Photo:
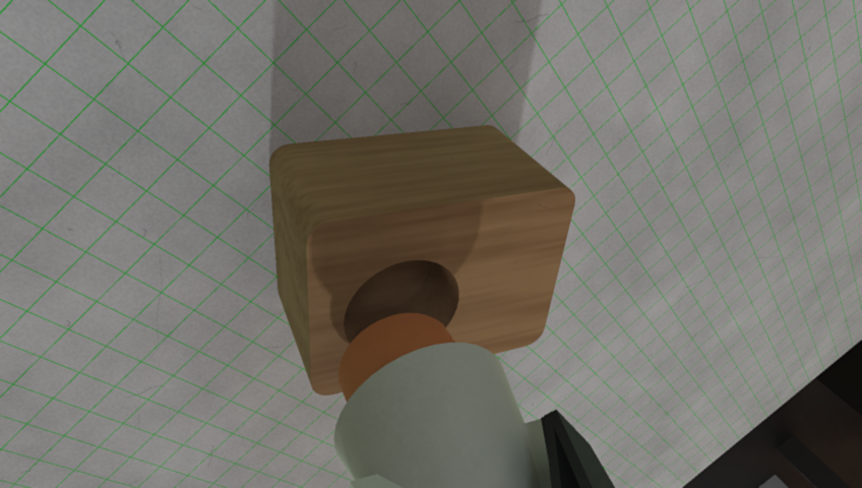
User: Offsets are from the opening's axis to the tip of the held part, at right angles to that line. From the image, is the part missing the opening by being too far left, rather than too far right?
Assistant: Yes
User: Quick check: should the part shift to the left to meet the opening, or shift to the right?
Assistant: It should shift to the right.
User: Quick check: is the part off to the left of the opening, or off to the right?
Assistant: It's off to the left.
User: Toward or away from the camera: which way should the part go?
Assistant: Toward the camera
